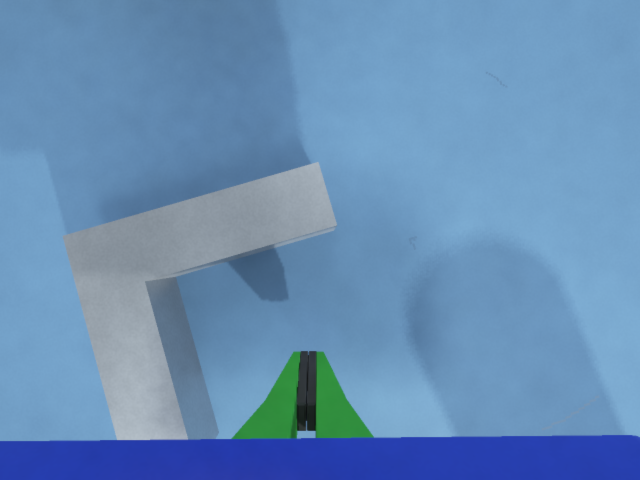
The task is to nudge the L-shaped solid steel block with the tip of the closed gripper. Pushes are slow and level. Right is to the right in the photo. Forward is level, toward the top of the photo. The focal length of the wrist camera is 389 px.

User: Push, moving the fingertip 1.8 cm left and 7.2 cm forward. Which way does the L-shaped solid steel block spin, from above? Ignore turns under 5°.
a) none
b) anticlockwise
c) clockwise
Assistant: b

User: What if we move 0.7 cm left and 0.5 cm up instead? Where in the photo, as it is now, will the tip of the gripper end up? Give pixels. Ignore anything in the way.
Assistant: (284, 366)

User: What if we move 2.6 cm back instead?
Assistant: (308, 443)

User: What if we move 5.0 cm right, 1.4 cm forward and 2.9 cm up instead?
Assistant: (507, 336)

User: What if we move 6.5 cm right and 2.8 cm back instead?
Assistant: (513, 451)

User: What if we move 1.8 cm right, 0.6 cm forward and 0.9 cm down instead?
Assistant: (361, 337)
